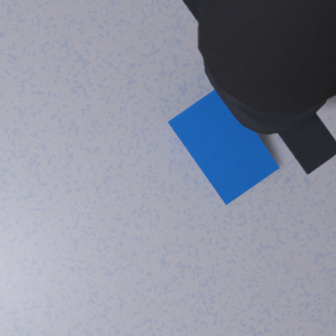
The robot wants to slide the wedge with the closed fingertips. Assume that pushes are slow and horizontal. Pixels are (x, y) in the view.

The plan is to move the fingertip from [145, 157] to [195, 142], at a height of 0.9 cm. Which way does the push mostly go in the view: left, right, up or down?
right

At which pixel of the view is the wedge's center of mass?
[217, 135]

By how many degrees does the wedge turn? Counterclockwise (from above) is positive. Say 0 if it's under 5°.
0
